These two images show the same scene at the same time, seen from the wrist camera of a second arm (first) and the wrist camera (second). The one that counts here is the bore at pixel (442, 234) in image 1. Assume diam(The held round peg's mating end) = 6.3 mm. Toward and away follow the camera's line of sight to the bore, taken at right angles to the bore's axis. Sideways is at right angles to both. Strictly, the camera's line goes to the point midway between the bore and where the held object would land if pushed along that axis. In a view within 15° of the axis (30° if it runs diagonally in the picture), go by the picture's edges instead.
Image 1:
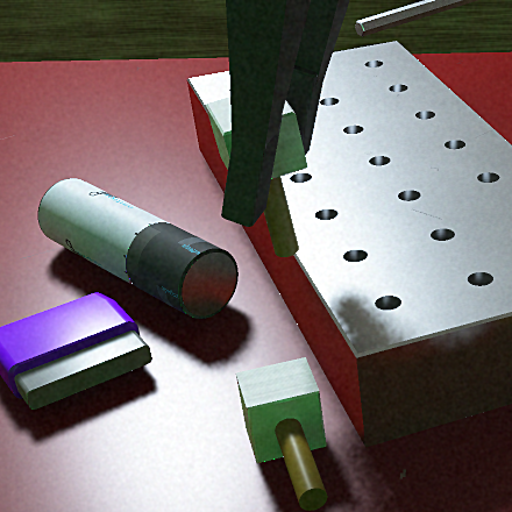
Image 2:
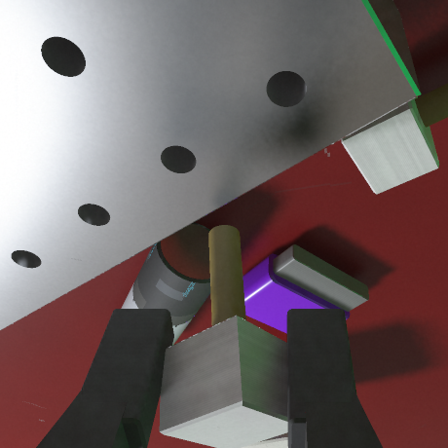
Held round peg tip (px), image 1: [287, 249]
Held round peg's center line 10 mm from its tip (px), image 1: [278, 217]
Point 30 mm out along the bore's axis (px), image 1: [437, 130]
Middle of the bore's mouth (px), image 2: [63, 57]
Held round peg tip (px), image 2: [224, 234]
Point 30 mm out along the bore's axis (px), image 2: [2, 194]
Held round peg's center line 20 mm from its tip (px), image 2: [229, 320]
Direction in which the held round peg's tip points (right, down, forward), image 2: [-0.10, -0.84, 0.53]
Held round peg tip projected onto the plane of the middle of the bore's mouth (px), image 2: [225, 218]
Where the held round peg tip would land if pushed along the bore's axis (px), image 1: [289, 265]
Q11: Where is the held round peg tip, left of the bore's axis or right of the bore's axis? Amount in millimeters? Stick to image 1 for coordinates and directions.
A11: 41 mm left
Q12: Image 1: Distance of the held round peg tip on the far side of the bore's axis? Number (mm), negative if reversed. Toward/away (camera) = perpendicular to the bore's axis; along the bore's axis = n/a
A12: -9
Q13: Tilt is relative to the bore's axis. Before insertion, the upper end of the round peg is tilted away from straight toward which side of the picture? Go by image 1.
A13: Left
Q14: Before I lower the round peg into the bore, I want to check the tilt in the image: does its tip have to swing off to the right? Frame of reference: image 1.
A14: No
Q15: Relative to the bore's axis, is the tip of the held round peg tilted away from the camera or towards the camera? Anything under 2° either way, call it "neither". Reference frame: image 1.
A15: Away
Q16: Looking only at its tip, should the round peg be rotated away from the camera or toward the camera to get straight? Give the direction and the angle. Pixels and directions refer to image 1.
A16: Toward the camera, 4.5°
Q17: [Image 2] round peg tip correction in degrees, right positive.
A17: 6.9
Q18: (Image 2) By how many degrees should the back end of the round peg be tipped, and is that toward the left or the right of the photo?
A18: 6.9°, toward the left.
